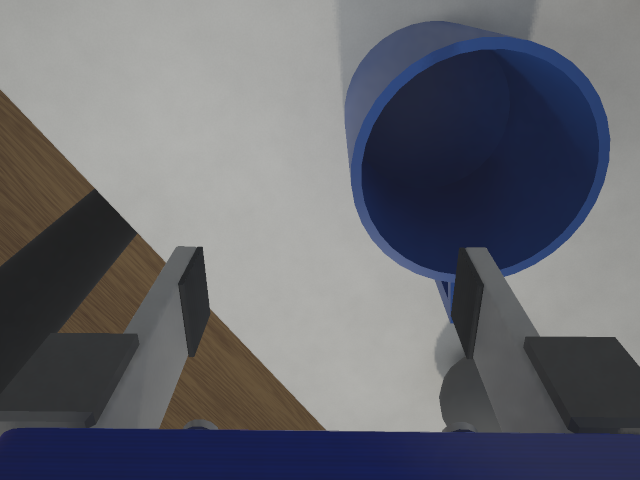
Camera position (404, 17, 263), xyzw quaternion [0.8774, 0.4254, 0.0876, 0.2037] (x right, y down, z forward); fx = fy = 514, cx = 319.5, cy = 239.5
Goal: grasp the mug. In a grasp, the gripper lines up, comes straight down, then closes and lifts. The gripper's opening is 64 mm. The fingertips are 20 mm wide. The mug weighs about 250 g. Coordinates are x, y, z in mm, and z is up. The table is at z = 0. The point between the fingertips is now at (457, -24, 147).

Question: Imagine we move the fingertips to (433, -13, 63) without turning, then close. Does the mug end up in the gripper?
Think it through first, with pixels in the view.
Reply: Open fingertips: (231, 114) and (398, 113)
Their height above the table: 63 mm
Way in: clear.
The fingers overlap it by 34 mm from their tips.
Width at the pads: 4 mm
Once gripped, the pads press on it about 10° from head-on.
Weight: about 250 g
Center of mass: (444, 145), 43 mm horizontally from the middle of where it's gripped
The pads can hold that.
Answer: Yes

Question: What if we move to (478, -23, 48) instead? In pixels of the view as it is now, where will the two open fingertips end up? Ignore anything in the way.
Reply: (290, 201) and (434, 201)

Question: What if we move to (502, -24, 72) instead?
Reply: (320, 264) and (473, 265)
